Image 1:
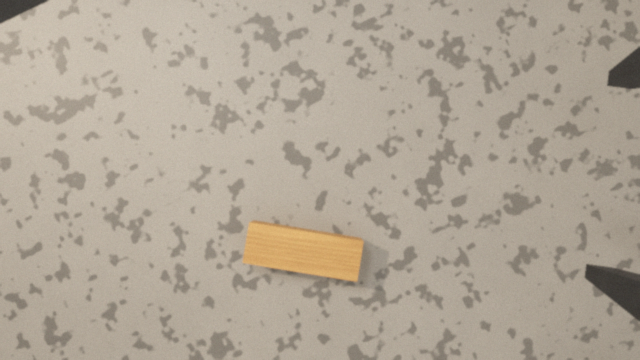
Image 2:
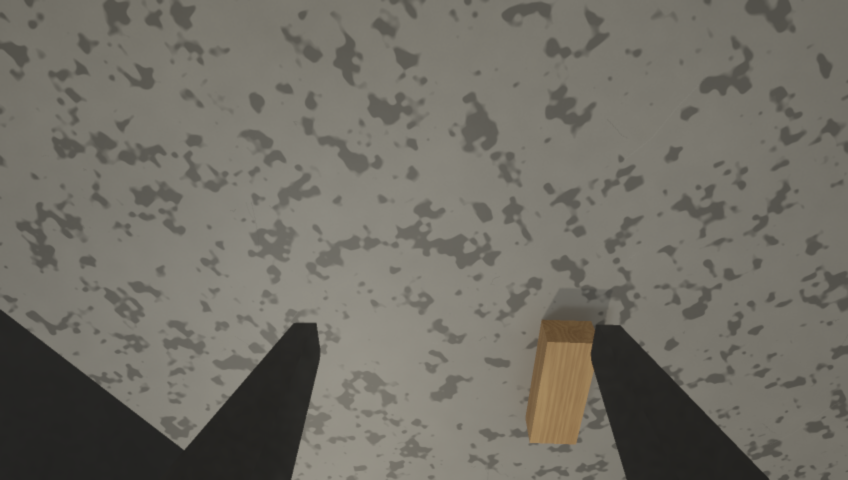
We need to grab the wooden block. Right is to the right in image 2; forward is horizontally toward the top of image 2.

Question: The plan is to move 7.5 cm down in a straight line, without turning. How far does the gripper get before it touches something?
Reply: All the way
